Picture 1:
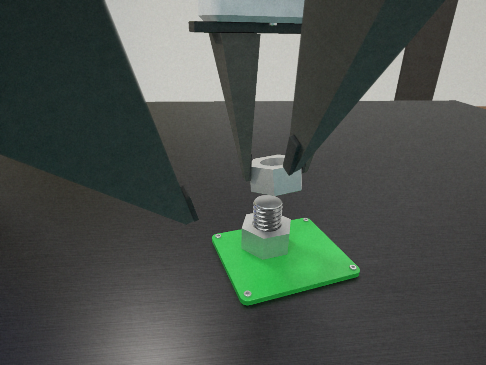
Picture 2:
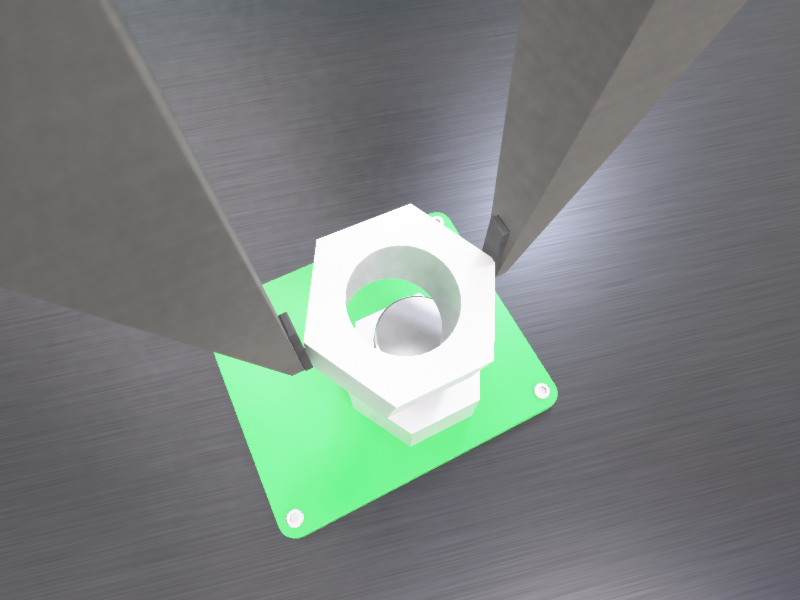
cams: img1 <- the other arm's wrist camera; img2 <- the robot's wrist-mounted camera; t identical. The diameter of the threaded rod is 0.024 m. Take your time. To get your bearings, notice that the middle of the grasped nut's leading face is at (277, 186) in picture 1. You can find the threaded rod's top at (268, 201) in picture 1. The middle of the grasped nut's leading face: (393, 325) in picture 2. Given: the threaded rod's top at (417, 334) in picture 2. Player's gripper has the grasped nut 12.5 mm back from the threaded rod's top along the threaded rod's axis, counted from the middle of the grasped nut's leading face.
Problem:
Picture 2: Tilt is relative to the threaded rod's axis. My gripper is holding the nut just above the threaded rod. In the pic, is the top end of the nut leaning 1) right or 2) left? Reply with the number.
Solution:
1
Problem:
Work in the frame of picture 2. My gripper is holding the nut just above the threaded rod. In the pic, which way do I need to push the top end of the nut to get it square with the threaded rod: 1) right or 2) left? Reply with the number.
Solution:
2
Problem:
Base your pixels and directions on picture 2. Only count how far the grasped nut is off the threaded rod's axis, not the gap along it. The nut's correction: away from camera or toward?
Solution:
Away from the camera.
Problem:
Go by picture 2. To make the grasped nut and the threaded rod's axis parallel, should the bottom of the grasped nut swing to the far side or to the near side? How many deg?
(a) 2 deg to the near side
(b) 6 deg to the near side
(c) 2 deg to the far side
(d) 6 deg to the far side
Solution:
b
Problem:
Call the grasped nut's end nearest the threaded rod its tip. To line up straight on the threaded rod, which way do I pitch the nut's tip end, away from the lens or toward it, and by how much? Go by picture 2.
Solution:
Toward the lens, 6°
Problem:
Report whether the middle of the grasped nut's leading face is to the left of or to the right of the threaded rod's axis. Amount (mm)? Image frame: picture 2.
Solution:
left, 6.3 mm
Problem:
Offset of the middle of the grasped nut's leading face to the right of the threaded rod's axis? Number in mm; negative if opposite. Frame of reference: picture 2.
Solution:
-6.3
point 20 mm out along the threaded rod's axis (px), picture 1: (269, 178)
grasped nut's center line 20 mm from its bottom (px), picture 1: (275, 161)
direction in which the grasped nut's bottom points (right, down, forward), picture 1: [0.09, 0.95, 0.31]
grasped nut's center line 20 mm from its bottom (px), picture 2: (403, 299)
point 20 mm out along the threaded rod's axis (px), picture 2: (420, 302)
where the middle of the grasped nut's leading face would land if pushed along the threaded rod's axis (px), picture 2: (393, 343)
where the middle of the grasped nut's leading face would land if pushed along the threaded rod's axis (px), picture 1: (276, 200)
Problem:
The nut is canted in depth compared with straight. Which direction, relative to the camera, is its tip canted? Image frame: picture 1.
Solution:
Toward the camera
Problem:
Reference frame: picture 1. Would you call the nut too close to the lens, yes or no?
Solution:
No
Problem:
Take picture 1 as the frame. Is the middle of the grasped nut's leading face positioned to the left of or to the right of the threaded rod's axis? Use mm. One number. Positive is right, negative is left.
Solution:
6.3
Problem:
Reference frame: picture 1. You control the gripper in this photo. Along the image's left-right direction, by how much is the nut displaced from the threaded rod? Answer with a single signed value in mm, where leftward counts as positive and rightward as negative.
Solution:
-6.3 mm
